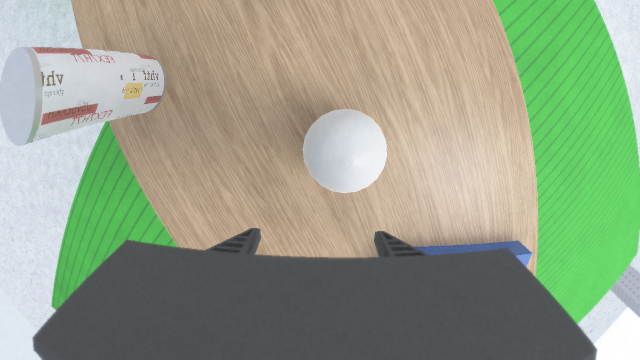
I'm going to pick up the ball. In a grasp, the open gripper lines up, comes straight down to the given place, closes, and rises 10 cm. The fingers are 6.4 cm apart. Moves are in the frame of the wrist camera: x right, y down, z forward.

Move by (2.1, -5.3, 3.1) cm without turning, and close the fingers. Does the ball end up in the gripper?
Yes.
